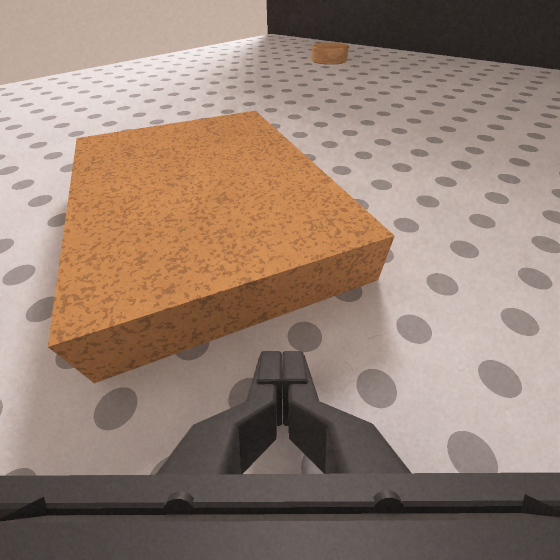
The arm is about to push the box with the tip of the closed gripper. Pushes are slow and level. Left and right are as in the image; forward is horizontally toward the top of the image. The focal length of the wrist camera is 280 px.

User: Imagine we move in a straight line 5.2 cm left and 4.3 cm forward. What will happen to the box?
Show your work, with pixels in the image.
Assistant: The push goes from (282, 371) to (172, 285).
In the image, it goes mostly left.
The center of mass is at (203, 197). Projected to the push's height, it's at (206, 207).
The push's line passes below the center of mass.
Pushing left, below the center of mass, turns it clockwise.
Answer: It slides, and turns clockwise by about 15° (seen from above).
